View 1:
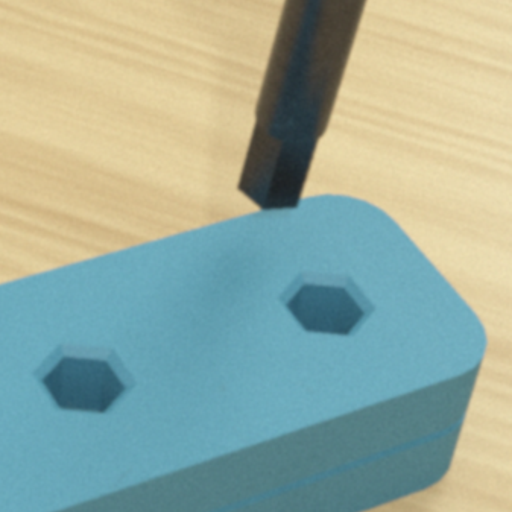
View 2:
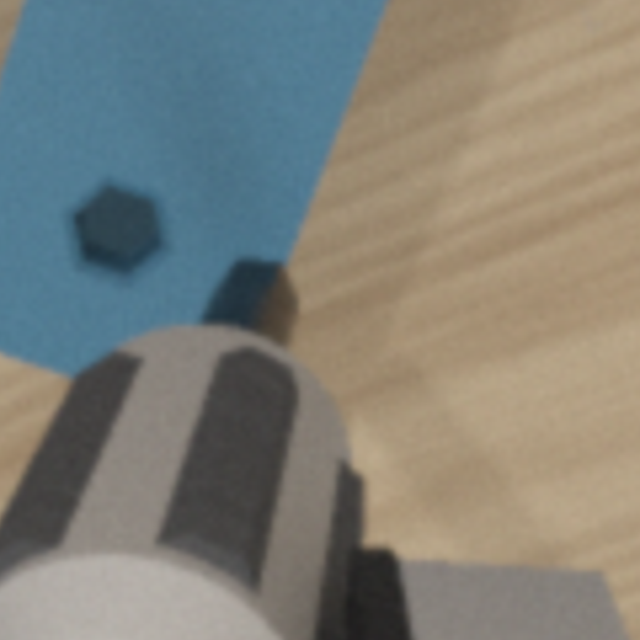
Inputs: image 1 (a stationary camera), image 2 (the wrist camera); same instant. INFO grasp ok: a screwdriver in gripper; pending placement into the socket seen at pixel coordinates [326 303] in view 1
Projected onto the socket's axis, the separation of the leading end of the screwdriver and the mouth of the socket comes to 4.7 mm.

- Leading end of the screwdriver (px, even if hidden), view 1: (270, 189)
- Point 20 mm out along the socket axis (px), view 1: (363, 145)
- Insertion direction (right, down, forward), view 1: [-0.12, 0.74, 0.66]
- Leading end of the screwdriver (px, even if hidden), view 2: (256, 296)
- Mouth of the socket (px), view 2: (118, 233)
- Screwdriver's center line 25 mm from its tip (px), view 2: (231, 376)
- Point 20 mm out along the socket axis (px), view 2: (109, 296)
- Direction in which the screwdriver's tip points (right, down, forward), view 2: [0.12, -0.38, 0.92]
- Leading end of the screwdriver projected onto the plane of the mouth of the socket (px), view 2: (255, 281)
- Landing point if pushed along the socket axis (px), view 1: (263, 224)
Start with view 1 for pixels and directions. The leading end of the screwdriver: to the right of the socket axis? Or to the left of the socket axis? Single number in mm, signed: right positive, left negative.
-8
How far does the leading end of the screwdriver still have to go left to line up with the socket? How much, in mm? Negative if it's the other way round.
-8
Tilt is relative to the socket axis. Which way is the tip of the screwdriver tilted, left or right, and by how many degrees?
Left, 4 degrees
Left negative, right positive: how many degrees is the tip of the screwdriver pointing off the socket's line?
-4°
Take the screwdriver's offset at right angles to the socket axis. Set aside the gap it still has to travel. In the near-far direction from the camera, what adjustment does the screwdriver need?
Move it nearer the camera.
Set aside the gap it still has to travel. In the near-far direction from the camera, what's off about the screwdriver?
It's too far from the camera.
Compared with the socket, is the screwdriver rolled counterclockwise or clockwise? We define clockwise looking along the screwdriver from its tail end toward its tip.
Counterclockwise
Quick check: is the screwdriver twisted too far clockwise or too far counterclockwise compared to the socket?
counterclockwise
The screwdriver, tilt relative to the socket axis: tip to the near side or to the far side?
Far side
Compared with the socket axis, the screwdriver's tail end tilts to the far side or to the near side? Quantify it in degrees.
4° to the near side
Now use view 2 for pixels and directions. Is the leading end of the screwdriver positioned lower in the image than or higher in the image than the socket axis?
Lower
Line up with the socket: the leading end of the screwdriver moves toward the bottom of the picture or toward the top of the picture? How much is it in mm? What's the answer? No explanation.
4 mm up
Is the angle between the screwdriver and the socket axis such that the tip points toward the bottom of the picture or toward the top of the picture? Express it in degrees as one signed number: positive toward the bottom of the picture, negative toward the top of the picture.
1
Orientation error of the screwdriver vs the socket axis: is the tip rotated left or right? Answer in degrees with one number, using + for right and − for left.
5
